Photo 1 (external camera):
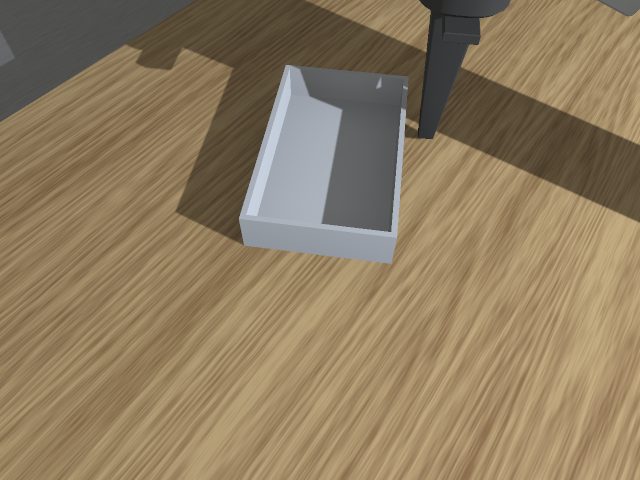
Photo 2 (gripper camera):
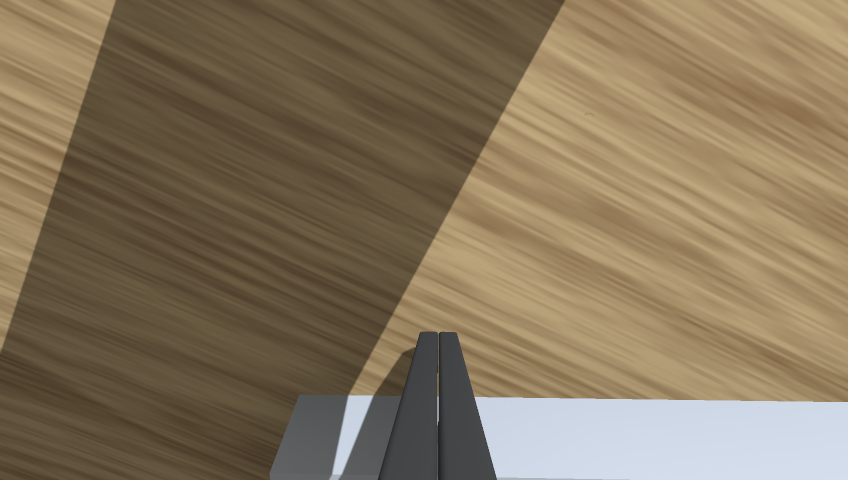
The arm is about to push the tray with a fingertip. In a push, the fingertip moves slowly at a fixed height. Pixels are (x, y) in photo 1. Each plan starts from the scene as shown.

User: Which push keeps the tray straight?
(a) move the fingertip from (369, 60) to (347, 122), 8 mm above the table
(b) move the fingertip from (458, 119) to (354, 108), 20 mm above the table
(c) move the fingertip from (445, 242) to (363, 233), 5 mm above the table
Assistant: (a)

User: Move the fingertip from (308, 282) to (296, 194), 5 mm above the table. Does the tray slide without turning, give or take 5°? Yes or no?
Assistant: No

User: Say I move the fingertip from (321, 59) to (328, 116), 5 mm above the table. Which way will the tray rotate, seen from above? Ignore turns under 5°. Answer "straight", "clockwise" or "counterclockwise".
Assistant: straight

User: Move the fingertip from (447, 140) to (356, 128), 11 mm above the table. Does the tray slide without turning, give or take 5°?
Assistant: No

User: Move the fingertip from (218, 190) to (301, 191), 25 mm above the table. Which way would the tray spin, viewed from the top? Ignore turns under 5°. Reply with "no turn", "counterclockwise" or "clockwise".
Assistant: counterclockwise

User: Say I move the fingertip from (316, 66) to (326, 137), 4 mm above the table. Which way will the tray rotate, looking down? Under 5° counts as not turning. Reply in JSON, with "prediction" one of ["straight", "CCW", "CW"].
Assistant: {"prediction": "straight"}

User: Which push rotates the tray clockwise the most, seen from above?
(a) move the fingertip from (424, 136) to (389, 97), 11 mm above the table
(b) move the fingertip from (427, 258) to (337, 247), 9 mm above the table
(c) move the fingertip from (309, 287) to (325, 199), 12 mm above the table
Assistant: (b)

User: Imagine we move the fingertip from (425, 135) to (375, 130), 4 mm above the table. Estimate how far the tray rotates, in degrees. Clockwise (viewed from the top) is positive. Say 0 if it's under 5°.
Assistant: -12
